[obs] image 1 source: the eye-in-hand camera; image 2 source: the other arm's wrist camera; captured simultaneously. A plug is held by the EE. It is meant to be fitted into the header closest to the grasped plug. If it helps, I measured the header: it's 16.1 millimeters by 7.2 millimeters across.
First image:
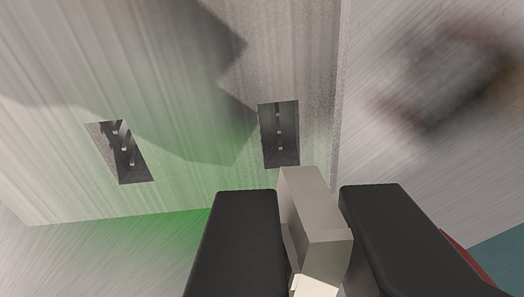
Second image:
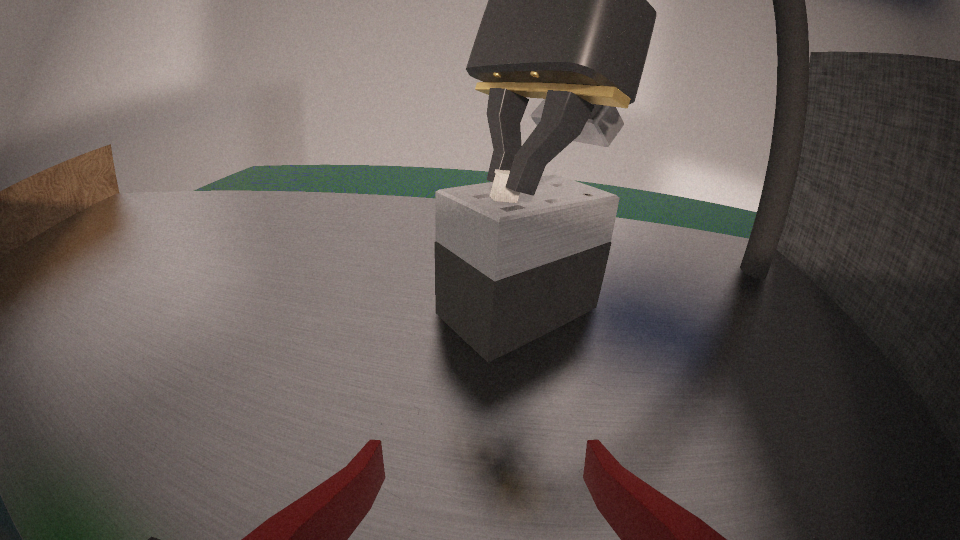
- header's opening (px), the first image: [279, 137]
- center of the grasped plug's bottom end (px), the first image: [290, 197]
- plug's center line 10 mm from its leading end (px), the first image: [306, 240]
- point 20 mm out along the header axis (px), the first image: [293, 232]
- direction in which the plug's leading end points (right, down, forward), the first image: [-0.19, -0.58, 0.79]
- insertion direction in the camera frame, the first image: [-0.06, -0.69, 0.72]
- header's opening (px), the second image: [513, 208]
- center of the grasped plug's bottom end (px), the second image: [503, 200]
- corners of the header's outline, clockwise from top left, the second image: [499, 208], [518, 204], [526, 208], [506, 211]
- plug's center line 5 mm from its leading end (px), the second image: [505, 192]
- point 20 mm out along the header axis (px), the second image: [515, 176]
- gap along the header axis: 6.8 mm
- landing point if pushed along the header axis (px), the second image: [502, 210]
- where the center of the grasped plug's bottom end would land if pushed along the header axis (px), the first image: [287, 171]

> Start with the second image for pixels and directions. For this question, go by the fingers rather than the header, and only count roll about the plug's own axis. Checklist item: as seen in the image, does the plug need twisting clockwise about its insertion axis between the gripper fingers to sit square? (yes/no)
No

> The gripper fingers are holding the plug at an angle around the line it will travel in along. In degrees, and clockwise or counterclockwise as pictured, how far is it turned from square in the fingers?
9 degrees, clockwise

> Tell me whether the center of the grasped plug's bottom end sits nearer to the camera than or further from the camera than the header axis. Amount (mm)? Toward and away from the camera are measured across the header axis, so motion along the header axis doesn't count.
nearer, 6.9 mm

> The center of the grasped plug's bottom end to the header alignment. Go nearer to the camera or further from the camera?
further

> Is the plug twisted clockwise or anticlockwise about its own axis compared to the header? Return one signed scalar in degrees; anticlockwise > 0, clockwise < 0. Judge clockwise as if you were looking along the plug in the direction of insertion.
-14

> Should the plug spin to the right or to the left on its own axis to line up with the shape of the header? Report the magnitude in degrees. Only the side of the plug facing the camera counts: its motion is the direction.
right, 14°

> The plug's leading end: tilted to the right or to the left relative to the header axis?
left

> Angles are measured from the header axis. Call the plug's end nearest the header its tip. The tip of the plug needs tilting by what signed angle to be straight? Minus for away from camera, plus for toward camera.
+2°

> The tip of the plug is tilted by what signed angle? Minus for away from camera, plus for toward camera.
-2°

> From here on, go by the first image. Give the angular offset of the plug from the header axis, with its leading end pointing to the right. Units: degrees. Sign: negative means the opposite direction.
-9

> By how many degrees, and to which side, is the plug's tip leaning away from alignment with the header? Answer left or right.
9 degrees, left
